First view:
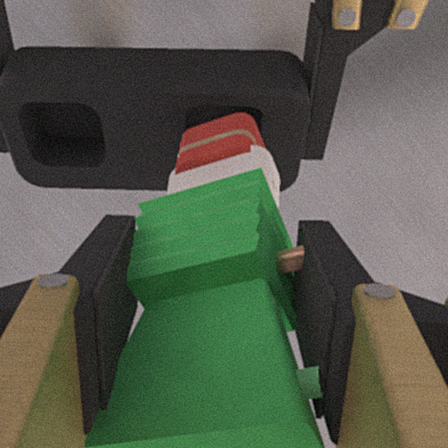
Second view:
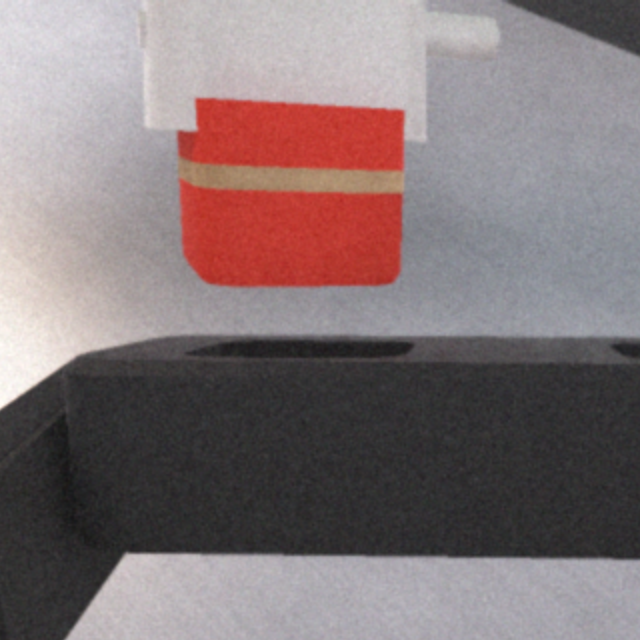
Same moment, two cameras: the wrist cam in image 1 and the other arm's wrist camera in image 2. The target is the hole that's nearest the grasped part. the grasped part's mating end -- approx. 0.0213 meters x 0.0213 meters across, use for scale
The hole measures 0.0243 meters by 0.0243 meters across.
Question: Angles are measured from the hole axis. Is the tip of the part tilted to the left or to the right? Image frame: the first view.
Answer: The tip is tilted to the right.
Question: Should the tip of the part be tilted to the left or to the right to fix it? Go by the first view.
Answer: The tip should be tilted to the left.
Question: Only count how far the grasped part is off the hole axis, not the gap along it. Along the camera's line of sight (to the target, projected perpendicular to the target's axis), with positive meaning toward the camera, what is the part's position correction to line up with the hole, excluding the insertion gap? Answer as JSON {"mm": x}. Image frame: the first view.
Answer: {"mm": -3.5}
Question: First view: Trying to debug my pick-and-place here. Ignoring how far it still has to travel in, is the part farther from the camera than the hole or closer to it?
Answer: Closer
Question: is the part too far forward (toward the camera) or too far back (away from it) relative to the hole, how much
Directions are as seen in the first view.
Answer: too far forward, 3.5 mm
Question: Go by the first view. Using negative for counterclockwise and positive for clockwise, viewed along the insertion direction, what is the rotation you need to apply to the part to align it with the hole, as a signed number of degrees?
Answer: +23°
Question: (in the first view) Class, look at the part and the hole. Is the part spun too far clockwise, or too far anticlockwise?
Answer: anticlockwise
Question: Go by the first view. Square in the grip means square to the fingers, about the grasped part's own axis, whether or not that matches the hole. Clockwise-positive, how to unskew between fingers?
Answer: +23°
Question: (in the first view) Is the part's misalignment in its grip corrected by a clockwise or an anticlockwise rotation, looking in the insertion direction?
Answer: Clockwise
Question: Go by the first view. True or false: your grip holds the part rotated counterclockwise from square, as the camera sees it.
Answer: True
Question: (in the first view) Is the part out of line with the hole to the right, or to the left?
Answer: right
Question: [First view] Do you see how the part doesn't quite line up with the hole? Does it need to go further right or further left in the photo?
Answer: It needs to go further left.
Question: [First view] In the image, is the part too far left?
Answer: No
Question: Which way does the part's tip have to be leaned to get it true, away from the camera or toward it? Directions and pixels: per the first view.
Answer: Toward
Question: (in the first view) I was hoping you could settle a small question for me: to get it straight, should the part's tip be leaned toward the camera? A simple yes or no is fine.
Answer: Yes
